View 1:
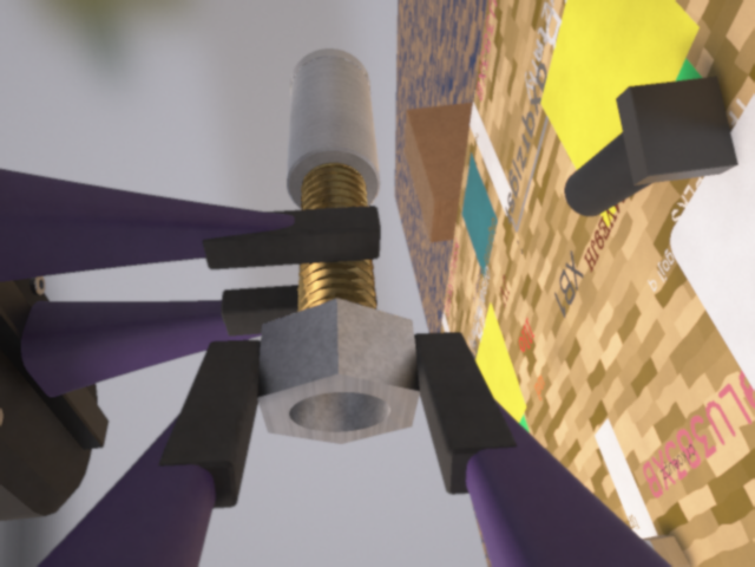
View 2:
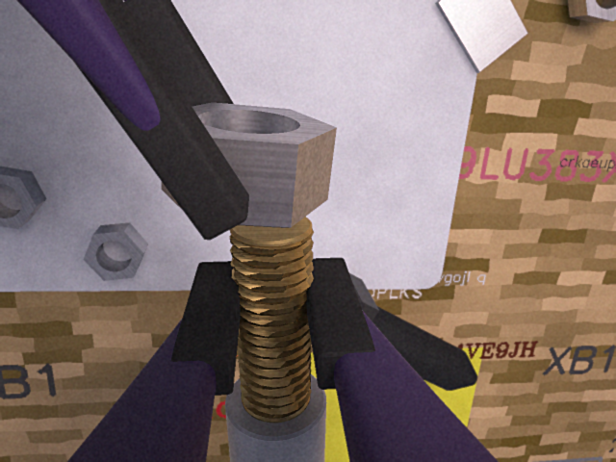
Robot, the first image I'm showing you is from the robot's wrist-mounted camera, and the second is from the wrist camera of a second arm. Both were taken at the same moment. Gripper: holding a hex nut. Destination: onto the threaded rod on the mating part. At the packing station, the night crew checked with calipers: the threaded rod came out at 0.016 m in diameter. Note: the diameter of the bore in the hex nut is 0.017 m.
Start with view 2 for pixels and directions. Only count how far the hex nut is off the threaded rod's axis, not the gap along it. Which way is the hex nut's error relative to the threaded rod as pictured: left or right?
Left

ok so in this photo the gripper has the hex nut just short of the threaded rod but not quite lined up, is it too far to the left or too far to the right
too far to the left

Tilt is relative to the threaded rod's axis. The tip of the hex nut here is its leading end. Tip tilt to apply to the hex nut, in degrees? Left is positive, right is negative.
-5°

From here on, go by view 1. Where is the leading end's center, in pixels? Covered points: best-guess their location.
(338, 342)

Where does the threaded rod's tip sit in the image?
(338, 331)

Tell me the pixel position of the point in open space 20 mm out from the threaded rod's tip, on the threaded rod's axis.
(341, 426)

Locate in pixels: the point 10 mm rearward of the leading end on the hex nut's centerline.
(339, 393)

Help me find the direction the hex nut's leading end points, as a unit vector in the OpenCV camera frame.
[-0.06, -0.82, 0.57]

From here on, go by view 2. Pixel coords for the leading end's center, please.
(246, 196)

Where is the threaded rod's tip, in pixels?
(271, 223)

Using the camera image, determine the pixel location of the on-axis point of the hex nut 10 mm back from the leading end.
(248, 141)

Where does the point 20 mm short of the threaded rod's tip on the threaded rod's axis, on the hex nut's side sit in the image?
(268, 114)

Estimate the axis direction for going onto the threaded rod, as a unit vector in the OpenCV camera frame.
[-0.01, 0.90, 0.43]

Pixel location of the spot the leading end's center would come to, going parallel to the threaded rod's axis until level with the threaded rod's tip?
(247, 224)

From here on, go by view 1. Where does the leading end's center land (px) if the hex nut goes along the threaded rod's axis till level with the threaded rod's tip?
(337, 317)
